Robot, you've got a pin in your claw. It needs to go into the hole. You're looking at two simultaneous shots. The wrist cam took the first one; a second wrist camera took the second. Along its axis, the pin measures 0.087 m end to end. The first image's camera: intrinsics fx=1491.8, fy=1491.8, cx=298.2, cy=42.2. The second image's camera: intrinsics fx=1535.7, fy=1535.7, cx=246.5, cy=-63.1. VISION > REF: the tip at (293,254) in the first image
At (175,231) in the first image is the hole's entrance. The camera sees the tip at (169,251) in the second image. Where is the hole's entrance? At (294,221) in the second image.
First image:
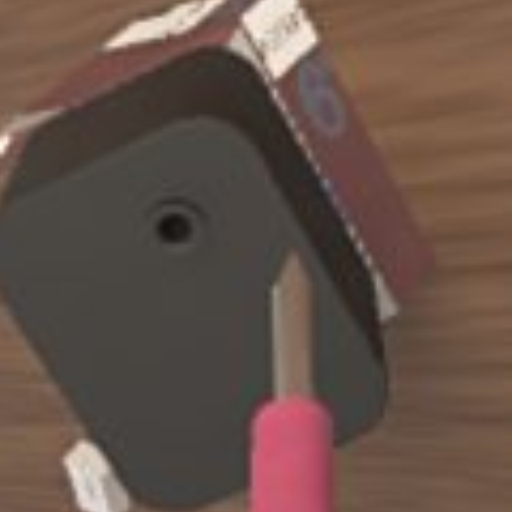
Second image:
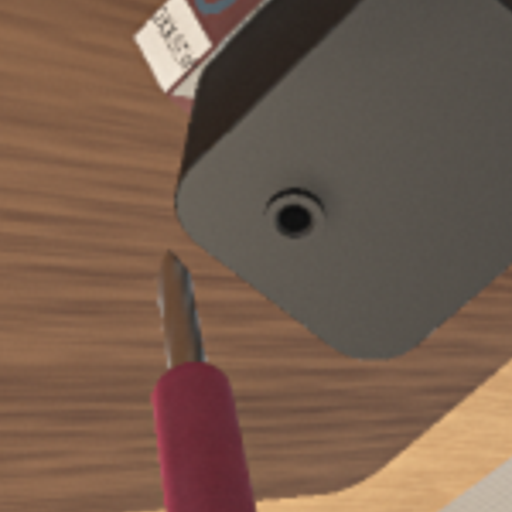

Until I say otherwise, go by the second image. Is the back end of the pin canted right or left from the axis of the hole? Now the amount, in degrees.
11° right
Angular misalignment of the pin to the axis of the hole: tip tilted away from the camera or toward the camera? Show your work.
If it were straight, the pin would be seen about 35° from end-on
It's seen about 30° from end-on
Its back end leans 35 - 30 = 5° toward the camera, so its tip points away from the camera
Final answer: Away
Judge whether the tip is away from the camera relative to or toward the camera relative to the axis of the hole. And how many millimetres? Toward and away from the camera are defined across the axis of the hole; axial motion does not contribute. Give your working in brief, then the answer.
The second image: tip at (169,251), hole at (294,221)
The first image: tip at (293,254), hole at (175,231)
Let g be the gap along the axis, d the offset away from the second image's camera, and s the offset to the right in the second image
s ≈ -17.8 mm
In the second image it looks 5.3 mm out along the axis: 0.55 g + 0.84 d + 0.06 s = 5.3
In the first image it looks 16.6 mm across the axis (right is positive): -0.95 d - 0.3 s = 16.6
Solving: g = 29.7 mm, d = -11.9 mm
Final answer: 11.9 mm toward
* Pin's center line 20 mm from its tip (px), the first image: (293,352)
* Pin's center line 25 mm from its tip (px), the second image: (185,355)
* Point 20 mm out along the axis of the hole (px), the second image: (290,296)
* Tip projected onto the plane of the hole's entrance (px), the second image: (189,143)
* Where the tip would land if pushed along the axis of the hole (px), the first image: (292,171)
